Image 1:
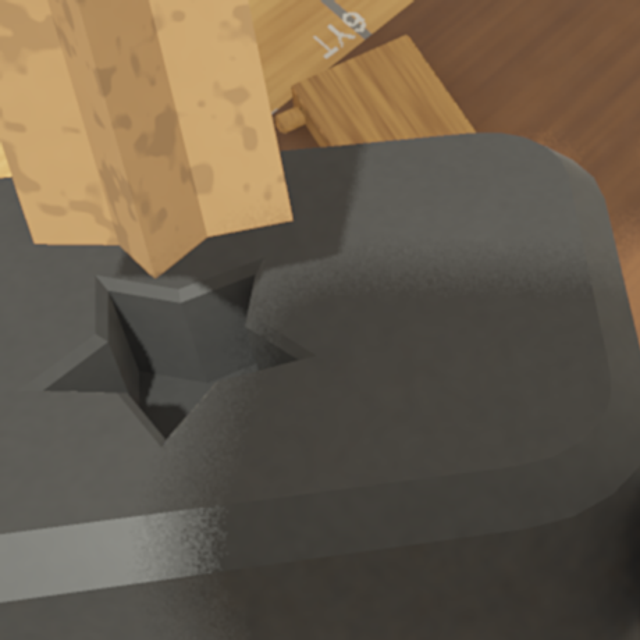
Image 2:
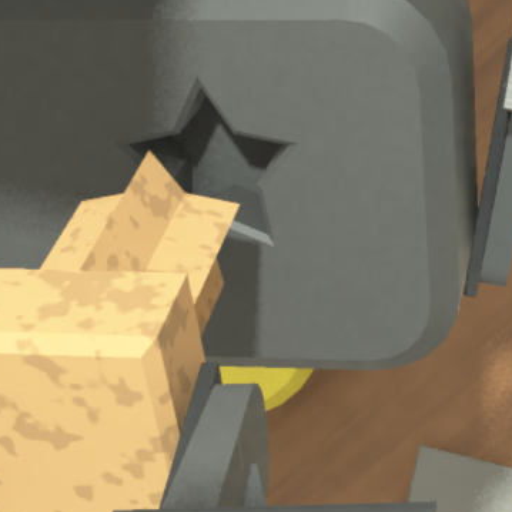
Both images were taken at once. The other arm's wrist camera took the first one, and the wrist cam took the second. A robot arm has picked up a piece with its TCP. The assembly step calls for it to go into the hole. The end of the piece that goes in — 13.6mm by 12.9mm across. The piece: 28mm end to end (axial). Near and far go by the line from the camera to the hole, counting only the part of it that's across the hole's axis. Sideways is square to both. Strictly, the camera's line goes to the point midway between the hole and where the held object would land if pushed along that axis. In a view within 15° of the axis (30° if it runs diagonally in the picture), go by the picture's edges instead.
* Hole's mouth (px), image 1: (173, 341)
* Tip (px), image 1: (169, 212)
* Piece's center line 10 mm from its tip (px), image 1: (125, 42)
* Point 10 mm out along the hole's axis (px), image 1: (125, 207)
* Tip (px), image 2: (165, 225)
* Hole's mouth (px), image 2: (209, 172)
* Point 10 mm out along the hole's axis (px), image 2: (177, 217)
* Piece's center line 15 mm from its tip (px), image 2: (110, 331)
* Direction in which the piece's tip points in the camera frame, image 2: [0.12, -0.62, 0.77]
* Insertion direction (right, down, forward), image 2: [0.11, -0.50, 0.86]
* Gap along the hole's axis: 8 mm
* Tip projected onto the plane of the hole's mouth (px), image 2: (192, 187)
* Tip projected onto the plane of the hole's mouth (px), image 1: (205, 322)

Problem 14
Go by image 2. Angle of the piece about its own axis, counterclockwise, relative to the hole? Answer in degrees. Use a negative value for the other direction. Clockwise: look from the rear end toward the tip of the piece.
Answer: 0

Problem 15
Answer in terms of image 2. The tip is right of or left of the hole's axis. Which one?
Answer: Left

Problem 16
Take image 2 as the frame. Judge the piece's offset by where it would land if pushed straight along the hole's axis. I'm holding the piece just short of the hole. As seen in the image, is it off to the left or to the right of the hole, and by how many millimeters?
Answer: To the left, 2 mm

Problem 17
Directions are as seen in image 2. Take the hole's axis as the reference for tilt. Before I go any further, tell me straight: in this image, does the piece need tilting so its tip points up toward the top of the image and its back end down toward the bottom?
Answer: No

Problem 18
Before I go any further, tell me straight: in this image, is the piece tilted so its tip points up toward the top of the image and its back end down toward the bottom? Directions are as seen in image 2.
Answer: Yes

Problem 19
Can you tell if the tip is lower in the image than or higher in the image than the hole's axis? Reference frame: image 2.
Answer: Lower

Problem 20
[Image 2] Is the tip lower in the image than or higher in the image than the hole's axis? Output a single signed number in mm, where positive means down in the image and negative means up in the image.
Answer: 1
